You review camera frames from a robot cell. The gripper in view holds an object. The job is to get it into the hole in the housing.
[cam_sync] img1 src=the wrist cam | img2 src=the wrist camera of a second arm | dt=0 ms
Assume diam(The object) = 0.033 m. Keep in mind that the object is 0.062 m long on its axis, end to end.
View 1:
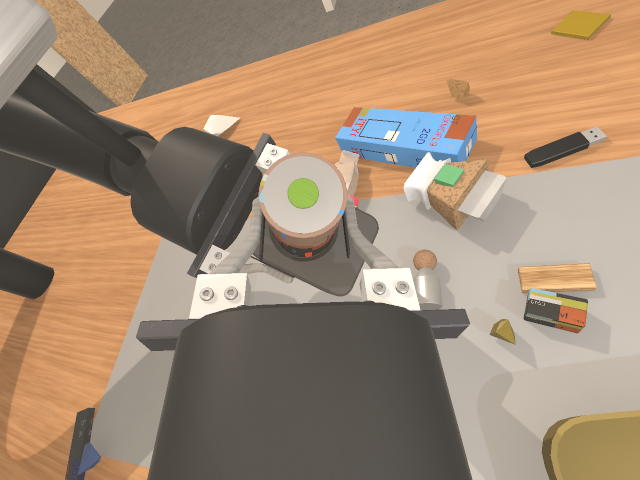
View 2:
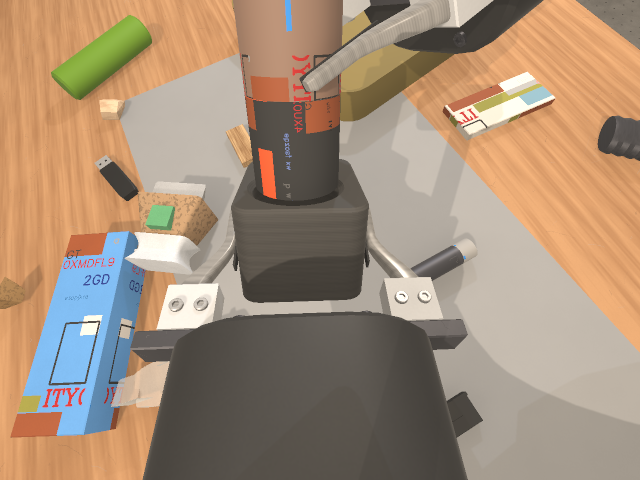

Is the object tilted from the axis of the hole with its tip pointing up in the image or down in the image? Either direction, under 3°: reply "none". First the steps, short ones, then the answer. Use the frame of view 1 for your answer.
Tip at [304, 227]
50 mm back along its center line: [303, 202]
If it were straight, that would be at [308, 207]
The difference has a component of 4.9 px up in the image
At about 2.43 px/mm, that's 4.9 / 2.43 = 2.0 mm
Its rear end leans asin(2.0 / 50) = 2° that way, so its tip points down in the image
So: none

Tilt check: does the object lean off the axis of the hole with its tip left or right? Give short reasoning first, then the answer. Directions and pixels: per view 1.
Tip at [304, 227]
50 mm back along its center line: [303, 202]
If it were straight, that would be at [308, 207]
The difference has a component of 5.1 px left
At about 2.48 px/mm, that's 5.1 / 2.48 = 2.1 mm
Its rear end leans asin(2.1 / 50) = 2° that way, so its tip points right
So: Right
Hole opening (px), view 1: [303, 226]
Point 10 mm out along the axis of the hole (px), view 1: [304, 223]
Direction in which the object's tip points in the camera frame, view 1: [-0.04, 0.17, 0.98]
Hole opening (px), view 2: [295, 186]
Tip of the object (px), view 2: [297, 183]
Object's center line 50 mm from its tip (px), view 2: [290, 37]
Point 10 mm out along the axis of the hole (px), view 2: [295, 161]
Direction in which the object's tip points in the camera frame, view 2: [0.01, 0.84, 0.55]
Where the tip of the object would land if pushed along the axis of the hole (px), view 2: [297, 185]
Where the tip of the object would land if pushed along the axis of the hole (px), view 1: [304, 228]

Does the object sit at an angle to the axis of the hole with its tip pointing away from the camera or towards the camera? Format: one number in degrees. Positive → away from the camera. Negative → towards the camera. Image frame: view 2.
+3

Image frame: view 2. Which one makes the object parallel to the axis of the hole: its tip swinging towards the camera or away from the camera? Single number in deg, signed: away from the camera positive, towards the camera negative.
-3
